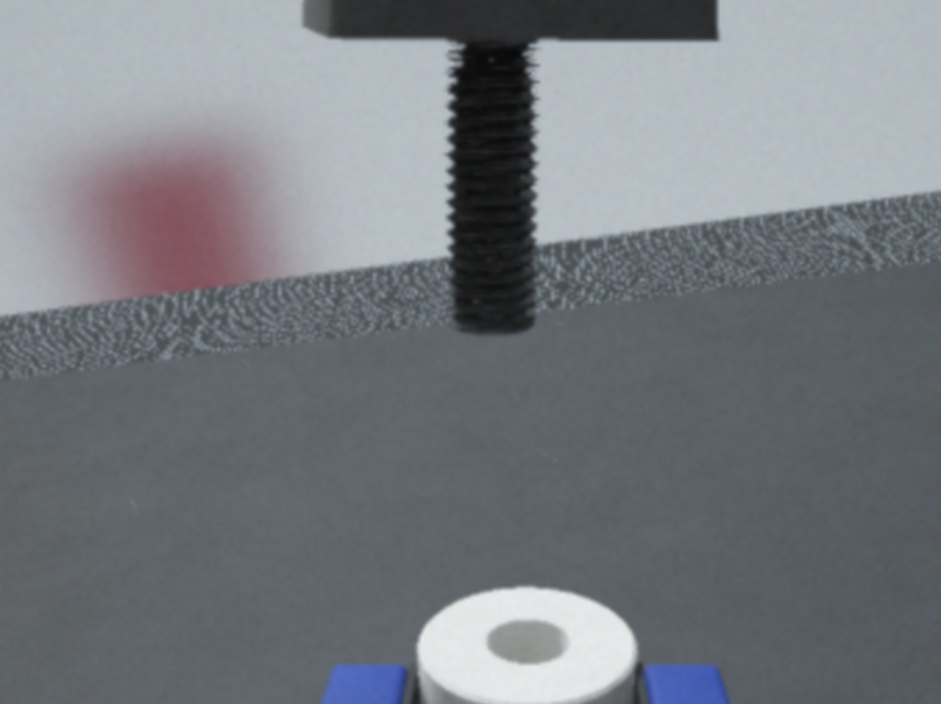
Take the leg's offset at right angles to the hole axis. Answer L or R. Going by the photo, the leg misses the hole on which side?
L

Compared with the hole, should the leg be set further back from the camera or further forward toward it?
Further forward

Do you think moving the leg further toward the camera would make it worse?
No

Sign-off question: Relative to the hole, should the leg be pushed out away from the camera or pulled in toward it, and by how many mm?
In toward the camera, 2.0 mm
